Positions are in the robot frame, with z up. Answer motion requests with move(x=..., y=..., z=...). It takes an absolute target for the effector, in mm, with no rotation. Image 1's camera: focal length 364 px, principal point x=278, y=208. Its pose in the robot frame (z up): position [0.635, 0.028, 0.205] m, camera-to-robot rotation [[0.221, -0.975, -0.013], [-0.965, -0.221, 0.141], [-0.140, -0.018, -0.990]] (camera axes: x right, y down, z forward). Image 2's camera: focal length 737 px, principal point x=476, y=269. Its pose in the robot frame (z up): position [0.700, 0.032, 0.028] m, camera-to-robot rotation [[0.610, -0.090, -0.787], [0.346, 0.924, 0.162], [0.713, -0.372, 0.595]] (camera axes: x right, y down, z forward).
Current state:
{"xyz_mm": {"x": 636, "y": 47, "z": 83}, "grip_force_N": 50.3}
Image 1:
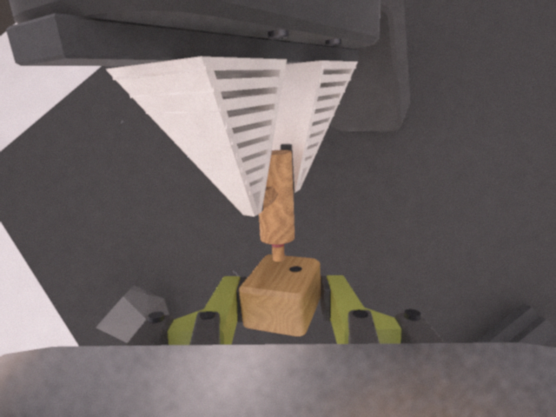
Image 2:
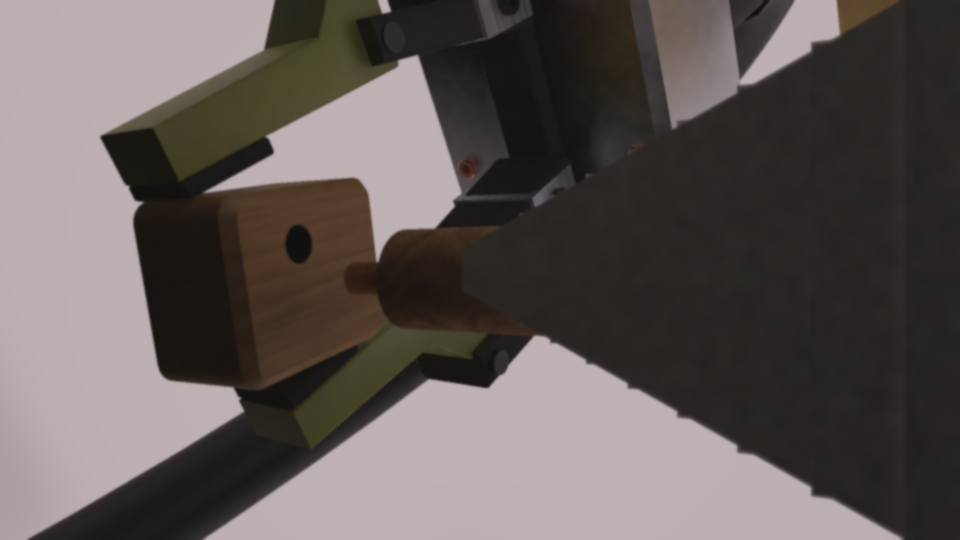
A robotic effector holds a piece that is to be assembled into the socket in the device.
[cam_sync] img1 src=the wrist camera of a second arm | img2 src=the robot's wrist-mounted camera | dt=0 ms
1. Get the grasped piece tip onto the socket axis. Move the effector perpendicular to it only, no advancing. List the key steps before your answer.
Now at {"x": 636, "y": 47, "z": 83}
Move by {"x": 2, "y": -5, "z": -2}
x: 636 + 2 = 638
y: 47 - 5 = 42
z: 83 - 2 = 81
Final answer: move(x=638, y=42, z=81)
